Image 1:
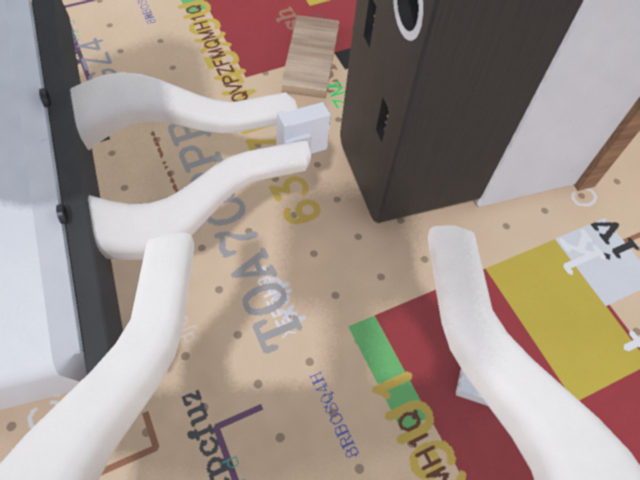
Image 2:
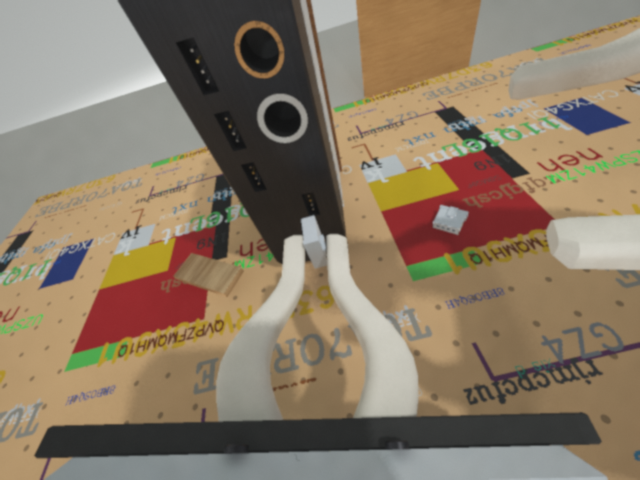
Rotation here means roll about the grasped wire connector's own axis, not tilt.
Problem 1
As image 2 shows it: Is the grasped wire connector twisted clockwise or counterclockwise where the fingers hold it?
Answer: Counterclockwise
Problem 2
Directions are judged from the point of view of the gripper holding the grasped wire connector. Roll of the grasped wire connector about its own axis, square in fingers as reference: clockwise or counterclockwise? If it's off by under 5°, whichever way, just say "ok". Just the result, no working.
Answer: Counterclockwise
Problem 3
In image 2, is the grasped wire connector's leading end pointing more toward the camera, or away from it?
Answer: Away
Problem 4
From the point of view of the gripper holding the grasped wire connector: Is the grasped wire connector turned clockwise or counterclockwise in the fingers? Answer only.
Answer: Counterclockwise
